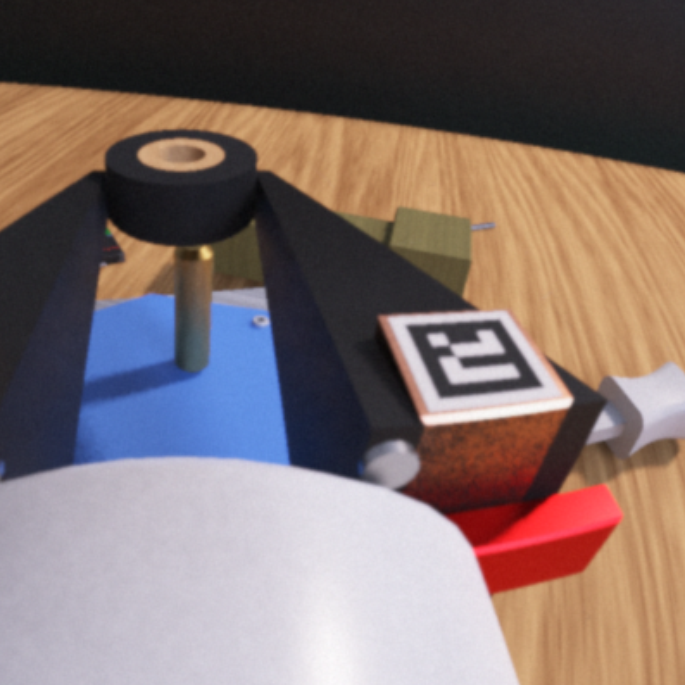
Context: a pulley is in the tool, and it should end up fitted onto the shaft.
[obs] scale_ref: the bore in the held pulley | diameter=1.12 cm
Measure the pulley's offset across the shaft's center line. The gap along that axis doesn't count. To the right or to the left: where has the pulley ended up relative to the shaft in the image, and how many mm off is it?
To the left, 3 mm
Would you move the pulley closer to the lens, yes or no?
No
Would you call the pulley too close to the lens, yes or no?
Yes
